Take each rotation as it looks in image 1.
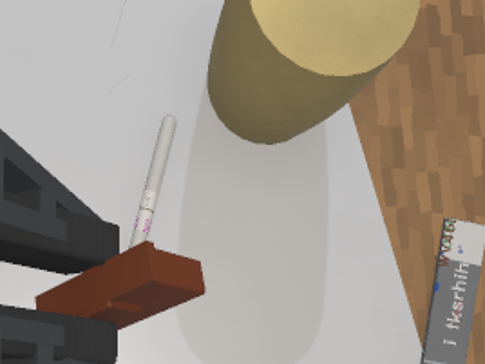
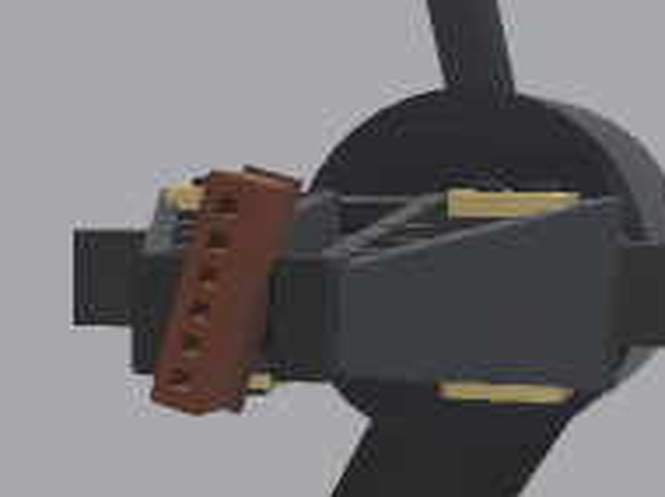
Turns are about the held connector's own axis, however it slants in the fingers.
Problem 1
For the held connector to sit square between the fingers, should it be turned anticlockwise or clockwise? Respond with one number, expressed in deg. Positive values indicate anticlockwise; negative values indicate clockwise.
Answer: -14.2
